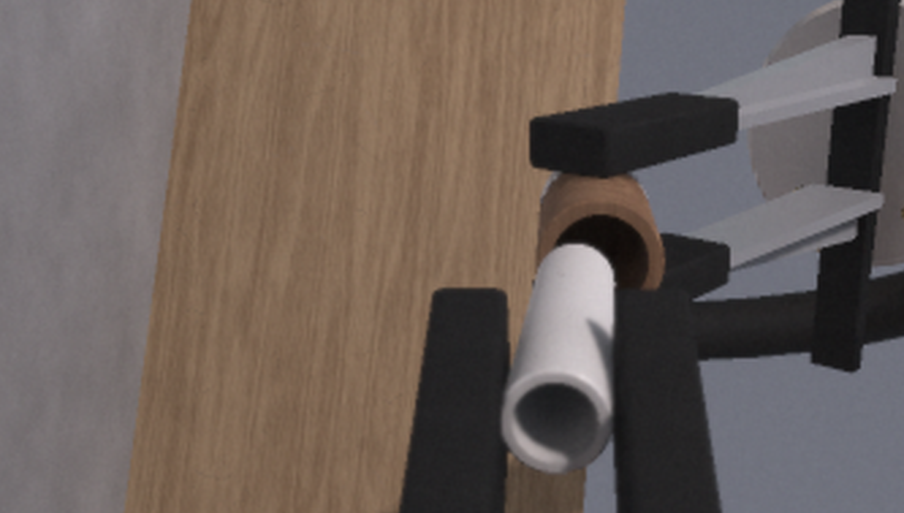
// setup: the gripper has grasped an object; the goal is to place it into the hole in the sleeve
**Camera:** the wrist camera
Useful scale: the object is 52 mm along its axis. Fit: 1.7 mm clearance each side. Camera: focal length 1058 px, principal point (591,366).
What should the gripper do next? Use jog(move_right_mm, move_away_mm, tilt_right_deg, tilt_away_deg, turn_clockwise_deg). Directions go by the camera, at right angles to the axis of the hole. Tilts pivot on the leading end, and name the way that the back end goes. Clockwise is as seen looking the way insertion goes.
jog(3.9, -1.0, 3, 2, 0)
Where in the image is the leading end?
(575,282)
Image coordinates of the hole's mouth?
(600,262)
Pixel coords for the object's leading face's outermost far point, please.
(578,319)
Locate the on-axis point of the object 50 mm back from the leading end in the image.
(556,415)
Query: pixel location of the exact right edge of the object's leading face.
(614,279)
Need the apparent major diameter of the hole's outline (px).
98 px
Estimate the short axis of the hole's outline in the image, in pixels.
94 px
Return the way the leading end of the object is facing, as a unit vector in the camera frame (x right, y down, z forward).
[0.02, -0.34, 0.94]
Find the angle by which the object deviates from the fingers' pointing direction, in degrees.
21°
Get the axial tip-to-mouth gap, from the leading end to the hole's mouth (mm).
5.4 mm
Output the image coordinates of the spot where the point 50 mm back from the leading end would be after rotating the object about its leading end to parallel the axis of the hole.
(581,429)
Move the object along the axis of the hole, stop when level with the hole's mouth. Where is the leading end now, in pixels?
(574,271)
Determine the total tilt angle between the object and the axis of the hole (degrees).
3°
